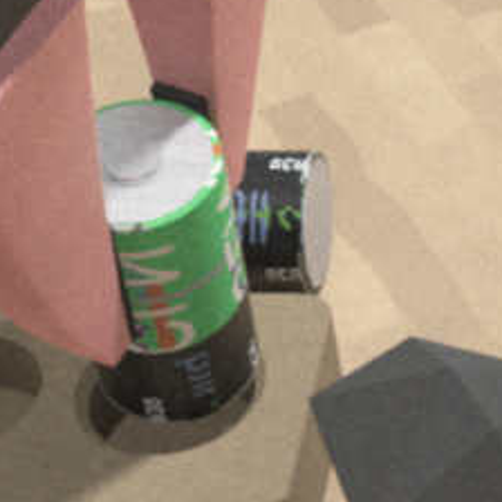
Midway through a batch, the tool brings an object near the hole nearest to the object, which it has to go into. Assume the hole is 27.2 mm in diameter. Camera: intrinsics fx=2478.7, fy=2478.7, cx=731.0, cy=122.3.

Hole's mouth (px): (170, 385)
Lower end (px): (179, 359)
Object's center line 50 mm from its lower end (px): (133, 162)
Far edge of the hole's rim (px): (157, 331)
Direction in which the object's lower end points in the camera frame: [-0.03, 0.66, 0.75]
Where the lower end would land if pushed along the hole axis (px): (181, 369)
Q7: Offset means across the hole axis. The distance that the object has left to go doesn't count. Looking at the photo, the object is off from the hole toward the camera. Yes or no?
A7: No
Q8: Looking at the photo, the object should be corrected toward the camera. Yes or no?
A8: Yes
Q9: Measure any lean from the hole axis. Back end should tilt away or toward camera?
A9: away
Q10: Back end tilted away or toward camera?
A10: toward
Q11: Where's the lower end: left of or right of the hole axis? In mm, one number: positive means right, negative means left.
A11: 2
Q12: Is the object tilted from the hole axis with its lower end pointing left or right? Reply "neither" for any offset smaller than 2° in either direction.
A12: neither
